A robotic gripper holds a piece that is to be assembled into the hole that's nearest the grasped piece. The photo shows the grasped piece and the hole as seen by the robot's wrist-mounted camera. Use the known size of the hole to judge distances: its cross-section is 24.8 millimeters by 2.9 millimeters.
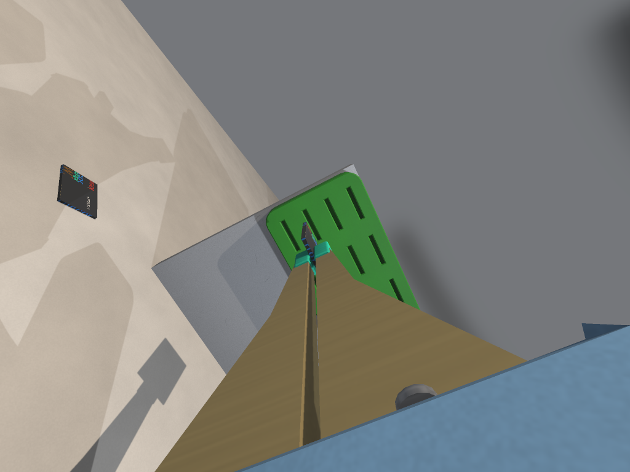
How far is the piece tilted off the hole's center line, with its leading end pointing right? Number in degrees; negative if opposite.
2.1
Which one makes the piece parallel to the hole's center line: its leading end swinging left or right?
left
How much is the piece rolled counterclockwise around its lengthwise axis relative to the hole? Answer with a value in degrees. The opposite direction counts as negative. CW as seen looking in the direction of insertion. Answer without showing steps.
-1.4
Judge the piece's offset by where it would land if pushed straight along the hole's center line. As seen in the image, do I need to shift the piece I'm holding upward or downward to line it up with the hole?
downward
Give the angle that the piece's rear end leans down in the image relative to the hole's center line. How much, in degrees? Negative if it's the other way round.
1.1
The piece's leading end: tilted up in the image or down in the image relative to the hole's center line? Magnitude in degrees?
up, 1.1 degrees
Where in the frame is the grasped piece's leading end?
(314, 241)
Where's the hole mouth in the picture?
(311, 225)
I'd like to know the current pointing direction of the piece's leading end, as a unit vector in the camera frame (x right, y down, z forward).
[-0.01, -0.26, 0.96]
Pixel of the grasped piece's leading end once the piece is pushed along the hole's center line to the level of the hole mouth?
(310, 223)
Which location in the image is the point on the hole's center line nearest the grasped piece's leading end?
(315, 243)
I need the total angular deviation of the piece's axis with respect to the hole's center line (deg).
2.4 degrees
